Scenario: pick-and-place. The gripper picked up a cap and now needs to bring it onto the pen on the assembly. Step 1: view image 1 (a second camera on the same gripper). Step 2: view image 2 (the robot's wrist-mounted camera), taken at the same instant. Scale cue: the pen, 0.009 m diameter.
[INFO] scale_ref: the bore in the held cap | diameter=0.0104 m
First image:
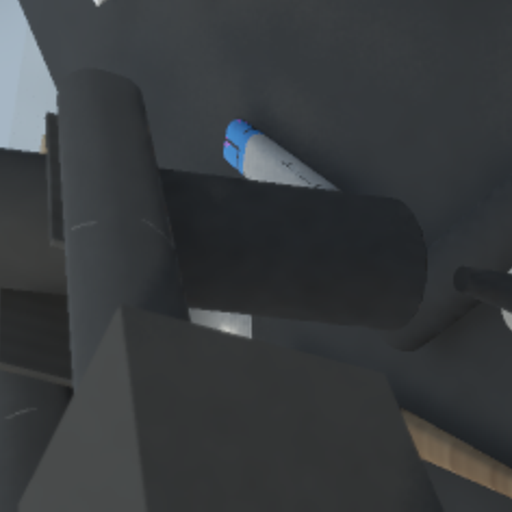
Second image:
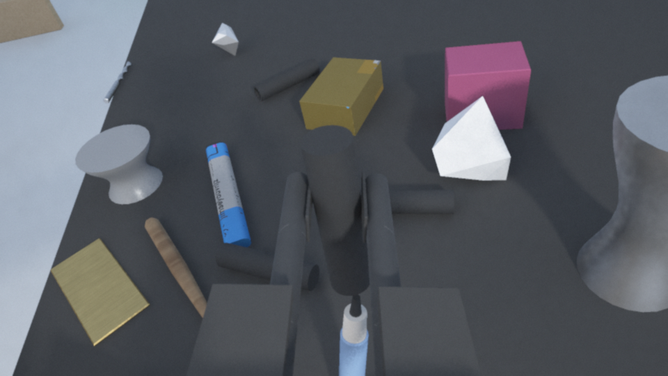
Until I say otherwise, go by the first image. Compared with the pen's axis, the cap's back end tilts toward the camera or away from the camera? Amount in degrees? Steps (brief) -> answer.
If it were straight, the cap would be seen about 58° from end-on
It's seen about 60° from end-on
Its back end leans 60 - 58 = 2° away from the camera, so its leading end points toward the camera
So: 2° away
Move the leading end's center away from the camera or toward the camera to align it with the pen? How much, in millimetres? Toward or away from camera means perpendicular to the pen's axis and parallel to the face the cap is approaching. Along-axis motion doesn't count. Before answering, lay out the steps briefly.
The first image: leading end at (392, 263), pen at (461, 278)
The second image: leading end at (350, 279), pen at (356, 297)
Let g be the gap along the axis, d the offset away from the first image's camera, and s the offset downward in the first image
s ≈ 0.4 mm
In the first image it looks 6.9 mm out along the axis: 0.81 g + 0.58 d = 6.9
In the second image it looks -2.2 mm across the axis (right is positive): -0.61 d - 0.79 s = -2.2
Solving: g = 6.3 mm, d = 3.1 mm
So: 3.1 mm toward
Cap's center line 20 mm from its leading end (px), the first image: (217, 242)
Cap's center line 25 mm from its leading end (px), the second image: (341, 227)
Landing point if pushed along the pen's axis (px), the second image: (350, 291)
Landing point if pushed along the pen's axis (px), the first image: (443, 277)
